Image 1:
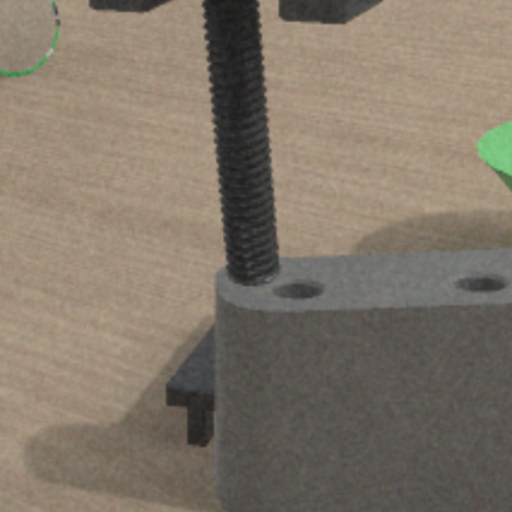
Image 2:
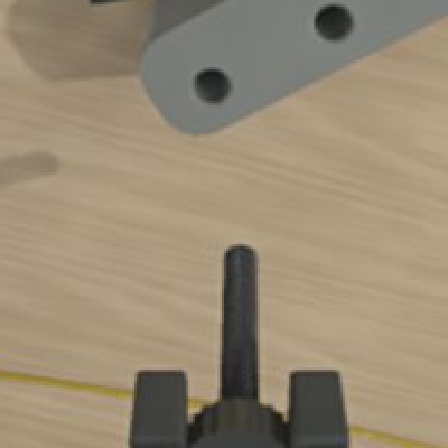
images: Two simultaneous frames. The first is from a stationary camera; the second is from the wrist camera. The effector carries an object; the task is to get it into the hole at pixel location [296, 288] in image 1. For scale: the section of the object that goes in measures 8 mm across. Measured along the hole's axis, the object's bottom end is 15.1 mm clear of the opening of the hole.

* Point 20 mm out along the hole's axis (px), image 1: (298, 175)
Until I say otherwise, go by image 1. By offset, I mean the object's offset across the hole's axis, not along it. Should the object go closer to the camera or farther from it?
Farther
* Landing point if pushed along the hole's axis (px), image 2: (239, 221)
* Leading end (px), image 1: (253, 274)
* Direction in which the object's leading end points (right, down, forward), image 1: [0.19, 0.87, 0.46]
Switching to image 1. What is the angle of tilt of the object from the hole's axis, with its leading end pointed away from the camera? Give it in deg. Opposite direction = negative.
8
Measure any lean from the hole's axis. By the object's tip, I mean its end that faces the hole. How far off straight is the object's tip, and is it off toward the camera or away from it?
8°, away from the camera
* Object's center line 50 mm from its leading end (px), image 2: (238, 437)
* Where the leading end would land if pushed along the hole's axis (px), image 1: (252, 367)
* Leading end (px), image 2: (240, 256)
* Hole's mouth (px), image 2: (211, 87)
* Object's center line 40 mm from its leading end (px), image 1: (232, 23)
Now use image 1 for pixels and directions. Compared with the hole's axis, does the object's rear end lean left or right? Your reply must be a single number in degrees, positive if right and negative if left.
-5
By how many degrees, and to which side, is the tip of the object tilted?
5° to the right
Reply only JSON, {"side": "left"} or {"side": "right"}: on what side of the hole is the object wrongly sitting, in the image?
{"side": "left"}
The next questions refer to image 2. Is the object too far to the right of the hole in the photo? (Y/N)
Y
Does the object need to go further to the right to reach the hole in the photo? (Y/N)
N
